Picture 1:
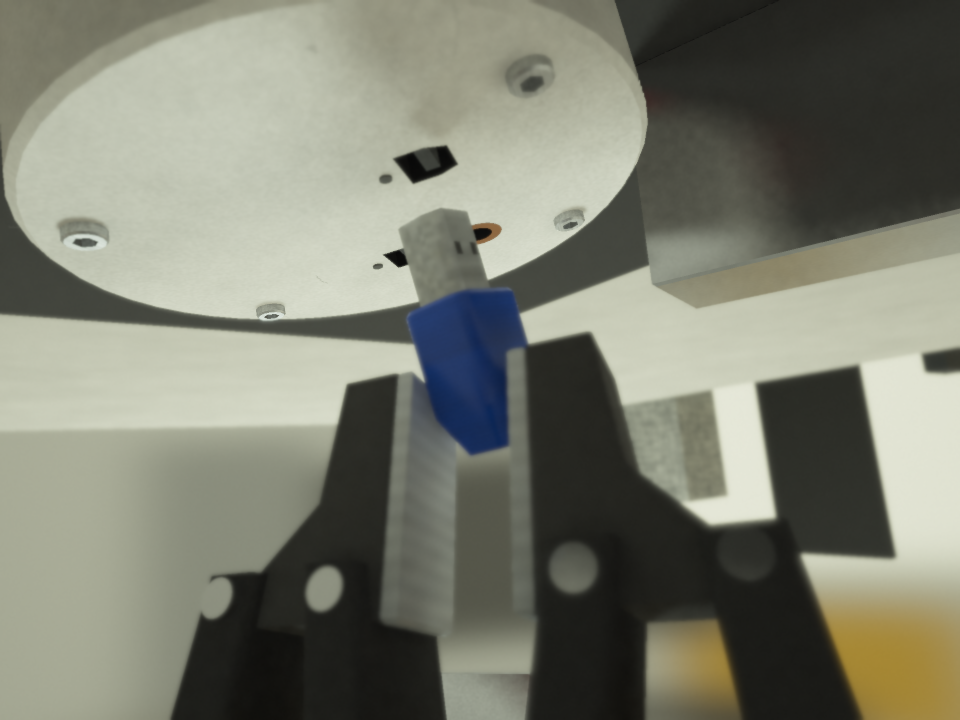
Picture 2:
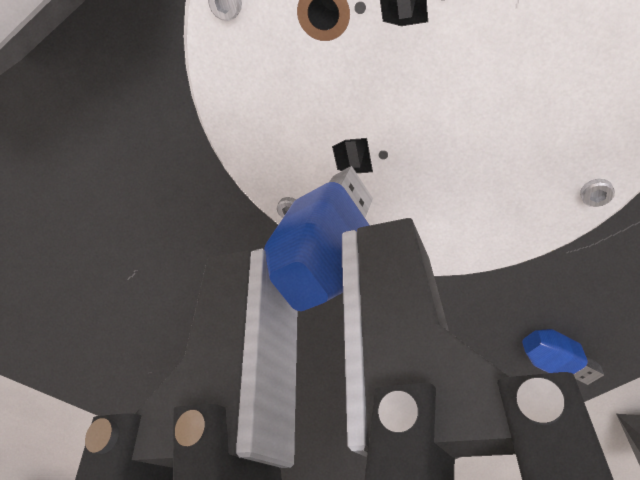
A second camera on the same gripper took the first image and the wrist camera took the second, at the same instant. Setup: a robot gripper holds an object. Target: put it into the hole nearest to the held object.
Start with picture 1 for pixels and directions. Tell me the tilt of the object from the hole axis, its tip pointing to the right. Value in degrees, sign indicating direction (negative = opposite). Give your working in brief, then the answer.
Tip at [435, 219]
30 mm back along its center line: [496, 426]
If it were straight, that would be at [481, 429]
The difference has a component of 15.6 px to the right
At about 7.52 px/mm, that's 15.6 / 7.52 = 2.1 mm
Its back end leans asin(2.1 / 30) = 4° that way, so its tip points to the left
Final answer: -4

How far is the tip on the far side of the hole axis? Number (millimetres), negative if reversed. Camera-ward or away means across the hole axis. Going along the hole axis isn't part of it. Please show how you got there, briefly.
Picture 1: tip at [435, 219], hole at [427, 163]
Picture 2: tip at [347, 189], hole at [352, 156]
Let g be the gap along the axis, d the offset away from picture 1's camera, and s the offset to the right in picture 1
s ≈ -0.7 mm
In picture 1 it looks 7.4 mm out along the axis: 0.86 g + 0.5 d = 7.4
In picture 2 it looks 6.5 mm out along the axis: 0.55 g - 0.82 d + 0.17 s = 6.5
Solving: g = 9.6 mm, d = -1.7 mm
Final answer: -1.7

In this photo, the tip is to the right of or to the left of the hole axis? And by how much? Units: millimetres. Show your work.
Tip at [435, 219], hole at [427, 163]
Gap along the axis ≈ 9.6 mm
Pushed straight in, it lands at [421, 158]
Its miss has a component of 4.6 px to the left
Scale that way ≈ 6.94 px/mm
Offset = 4.6 / 6.94 = 0.7 mm
Final answer: left, 0.7 mm

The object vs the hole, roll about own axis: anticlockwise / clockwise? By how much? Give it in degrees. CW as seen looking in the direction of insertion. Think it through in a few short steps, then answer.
Across its tip, its midline runs from [416, 229] to [454, 208]
Matched to the hole, that would run from [411, 227] to [459, 210]
So it's rolled about 25° anticlockwise
Final answer: anticlockwise, 25°

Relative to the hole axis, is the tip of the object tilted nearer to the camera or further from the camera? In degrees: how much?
nearer, 8°
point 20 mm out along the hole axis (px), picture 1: [456, 291]
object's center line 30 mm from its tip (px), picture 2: [303, 276]
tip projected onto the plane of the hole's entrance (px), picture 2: [354, 163]

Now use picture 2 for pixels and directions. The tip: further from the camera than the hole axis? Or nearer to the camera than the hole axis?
further
